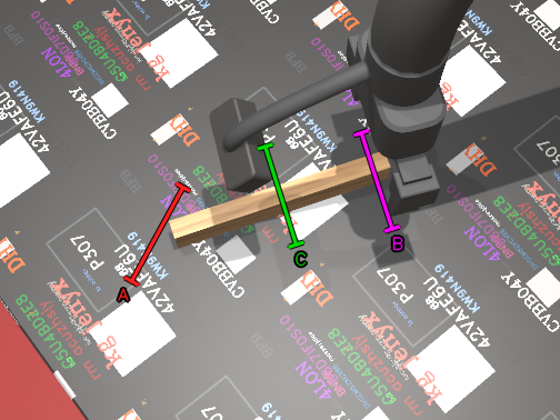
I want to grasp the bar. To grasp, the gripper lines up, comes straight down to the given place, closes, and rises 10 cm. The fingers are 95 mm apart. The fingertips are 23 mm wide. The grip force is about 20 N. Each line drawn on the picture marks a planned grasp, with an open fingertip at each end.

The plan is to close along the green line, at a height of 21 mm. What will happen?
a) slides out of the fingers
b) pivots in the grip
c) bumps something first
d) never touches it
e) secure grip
e
